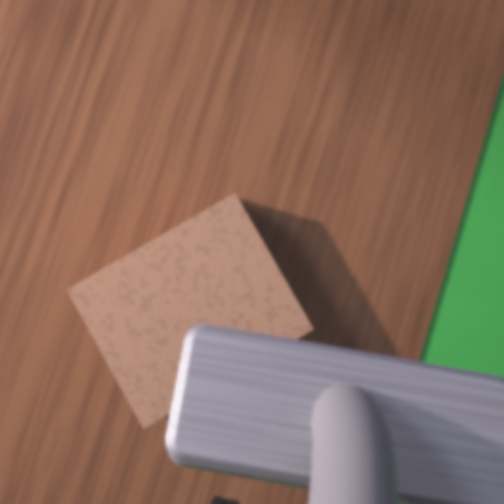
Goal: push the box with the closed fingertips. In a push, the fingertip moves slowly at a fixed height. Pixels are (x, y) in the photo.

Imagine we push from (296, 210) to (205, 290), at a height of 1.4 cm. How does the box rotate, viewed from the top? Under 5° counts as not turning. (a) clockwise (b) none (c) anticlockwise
b
